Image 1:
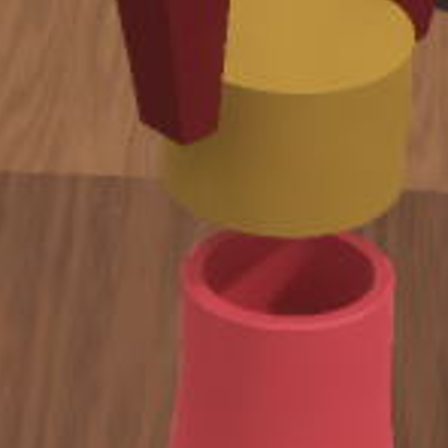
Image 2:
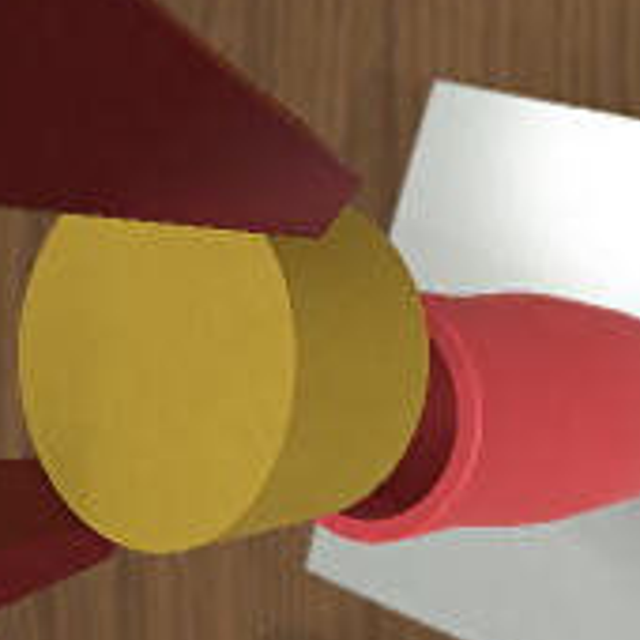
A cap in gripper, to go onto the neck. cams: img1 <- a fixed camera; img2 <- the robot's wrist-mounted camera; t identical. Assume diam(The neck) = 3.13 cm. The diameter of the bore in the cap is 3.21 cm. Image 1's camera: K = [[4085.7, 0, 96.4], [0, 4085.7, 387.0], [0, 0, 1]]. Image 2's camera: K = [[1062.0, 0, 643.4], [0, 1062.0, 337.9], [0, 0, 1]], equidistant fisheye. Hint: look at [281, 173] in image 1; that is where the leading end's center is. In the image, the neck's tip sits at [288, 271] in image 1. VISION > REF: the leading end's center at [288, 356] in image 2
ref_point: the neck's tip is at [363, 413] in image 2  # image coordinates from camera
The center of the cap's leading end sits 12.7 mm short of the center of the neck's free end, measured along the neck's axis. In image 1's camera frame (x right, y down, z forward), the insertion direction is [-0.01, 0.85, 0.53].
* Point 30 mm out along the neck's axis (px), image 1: [295, 90]
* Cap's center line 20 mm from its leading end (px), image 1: [288, 54]
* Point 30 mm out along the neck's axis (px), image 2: [197, 417]
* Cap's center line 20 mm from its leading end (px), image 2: [168, 357]
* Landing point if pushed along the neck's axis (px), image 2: [351, 359]
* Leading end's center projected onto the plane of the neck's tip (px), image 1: [278, 248]
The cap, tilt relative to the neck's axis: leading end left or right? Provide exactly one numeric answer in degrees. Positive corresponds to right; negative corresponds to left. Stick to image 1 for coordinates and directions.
-1.0
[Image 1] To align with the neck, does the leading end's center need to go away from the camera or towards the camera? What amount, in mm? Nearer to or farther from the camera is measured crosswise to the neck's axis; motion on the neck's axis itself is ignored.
Towards, 6.5 mm
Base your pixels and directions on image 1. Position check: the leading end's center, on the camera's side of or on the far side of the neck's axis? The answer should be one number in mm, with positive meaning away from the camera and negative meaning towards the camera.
6.5
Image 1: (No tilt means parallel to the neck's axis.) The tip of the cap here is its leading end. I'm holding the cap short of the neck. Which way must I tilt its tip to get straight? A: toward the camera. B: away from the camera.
A
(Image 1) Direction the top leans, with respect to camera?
Toward the camera.
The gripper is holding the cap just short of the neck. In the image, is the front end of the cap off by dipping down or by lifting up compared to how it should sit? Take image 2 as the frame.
up
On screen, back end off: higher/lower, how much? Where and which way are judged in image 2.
Lower, 2.2°
